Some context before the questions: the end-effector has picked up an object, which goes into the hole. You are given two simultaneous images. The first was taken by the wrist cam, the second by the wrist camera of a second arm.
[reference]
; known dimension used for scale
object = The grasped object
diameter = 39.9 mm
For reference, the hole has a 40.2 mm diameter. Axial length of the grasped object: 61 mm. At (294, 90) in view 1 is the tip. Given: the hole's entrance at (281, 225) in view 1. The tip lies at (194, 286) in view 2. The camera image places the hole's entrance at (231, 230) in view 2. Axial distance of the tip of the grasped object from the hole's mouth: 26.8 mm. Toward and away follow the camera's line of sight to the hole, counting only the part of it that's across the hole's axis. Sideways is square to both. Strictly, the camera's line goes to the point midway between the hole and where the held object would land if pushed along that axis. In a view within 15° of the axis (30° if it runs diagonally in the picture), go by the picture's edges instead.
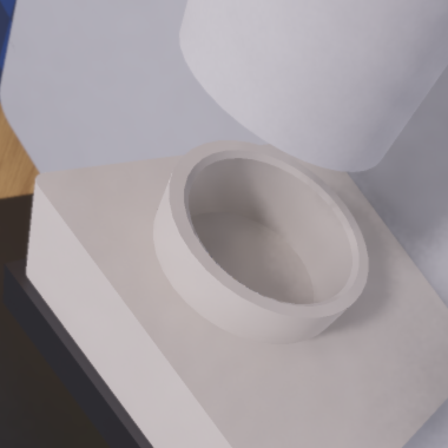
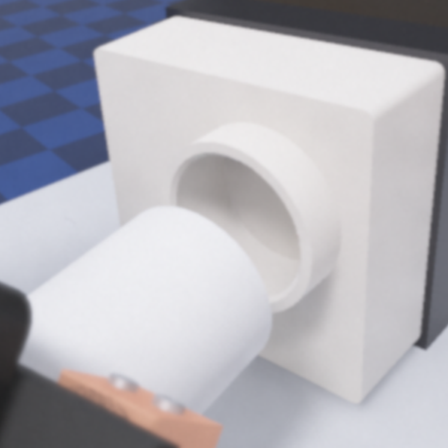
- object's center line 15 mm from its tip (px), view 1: (332, 9)
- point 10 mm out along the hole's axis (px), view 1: (301, 196)
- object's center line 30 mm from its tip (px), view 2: (102, 367)
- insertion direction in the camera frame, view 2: [0.68, -0.43, 0.60]
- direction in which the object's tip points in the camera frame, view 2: [0.61, -0.46, 0.64]
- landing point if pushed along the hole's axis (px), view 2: (267, 232)
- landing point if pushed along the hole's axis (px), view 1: (240, 187)
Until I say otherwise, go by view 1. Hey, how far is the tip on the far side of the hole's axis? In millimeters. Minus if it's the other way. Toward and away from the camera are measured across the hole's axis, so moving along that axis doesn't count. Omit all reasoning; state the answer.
2.6
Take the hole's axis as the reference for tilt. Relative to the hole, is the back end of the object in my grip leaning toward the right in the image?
No
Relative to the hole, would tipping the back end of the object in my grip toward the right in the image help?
Yes
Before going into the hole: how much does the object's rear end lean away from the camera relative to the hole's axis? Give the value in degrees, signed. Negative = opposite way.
3.1
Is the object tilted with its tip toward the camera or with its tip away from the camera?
It's tilted 3.1° with its tip toward the camera.
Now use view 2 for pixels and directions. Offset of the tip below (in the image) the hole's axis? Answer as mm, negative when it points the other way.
5.6
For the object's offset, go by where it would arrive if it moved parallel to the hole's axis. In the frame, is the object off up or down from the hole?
down
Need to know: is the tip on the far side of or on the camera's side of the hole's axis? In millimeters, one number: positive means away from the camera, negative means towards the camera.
-10.5
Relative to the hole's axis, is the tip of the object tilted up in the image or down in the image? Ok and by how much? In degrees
up, 3.9°
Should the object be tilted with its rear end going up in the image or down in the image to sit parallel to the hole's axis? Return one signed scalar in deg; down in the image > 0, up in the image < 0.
-3.9
